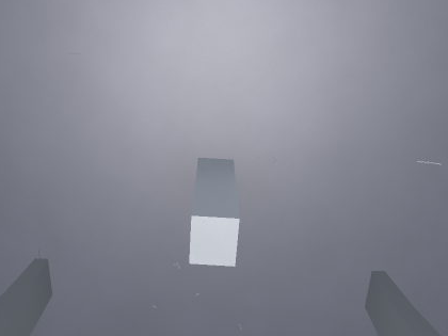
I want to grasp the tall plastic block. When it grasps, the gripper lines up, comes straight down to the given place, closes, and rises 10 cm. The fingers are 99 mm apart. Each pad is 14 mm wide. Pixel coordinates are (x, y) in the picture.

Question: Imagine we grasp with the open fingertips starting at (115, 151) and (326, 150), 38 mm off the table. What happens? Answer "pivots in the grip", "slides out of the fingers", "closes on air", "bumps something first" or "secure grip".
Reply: closes on air
